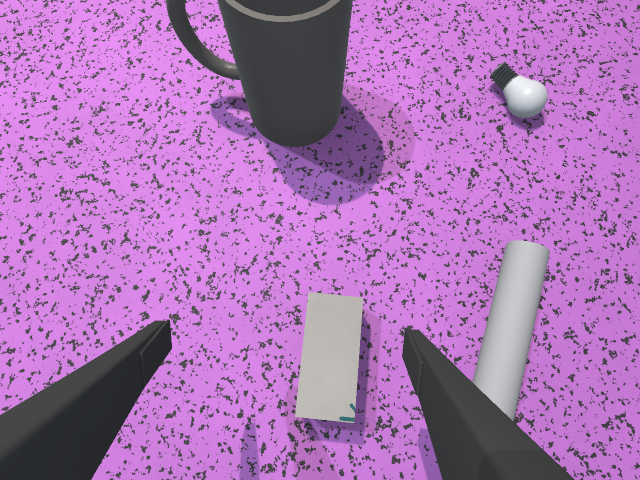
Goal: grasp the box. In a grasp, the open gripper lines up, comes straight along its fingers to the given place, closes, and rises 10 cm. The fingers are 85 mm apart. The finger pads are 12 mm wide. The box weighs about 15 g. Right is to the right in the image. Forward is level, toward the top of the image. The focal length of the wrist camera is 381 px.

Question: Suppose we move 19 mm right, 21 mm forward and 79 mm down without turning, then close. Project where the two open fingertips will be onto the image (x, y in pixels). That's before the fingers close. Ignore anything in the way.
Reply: (257, 298) and (403, 303)

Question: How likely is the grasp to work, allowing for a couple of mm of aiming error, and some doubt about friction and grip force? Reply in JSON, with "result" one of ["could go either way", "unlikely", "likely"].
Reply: {"result": "likely"}

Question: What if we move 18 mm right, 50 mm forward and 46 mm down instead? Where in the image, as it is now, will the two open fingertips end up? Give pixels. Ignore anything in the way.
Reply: (247, 234) and (411, 240)

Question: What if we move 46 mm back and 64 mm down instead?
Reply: (209, 430) and (379, 436)

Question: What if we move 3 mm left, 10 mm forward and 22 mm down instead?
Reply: (184, 311) and (382, 318)

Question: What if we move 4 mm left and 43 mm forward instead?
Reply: (171, 222) and (387, 230)
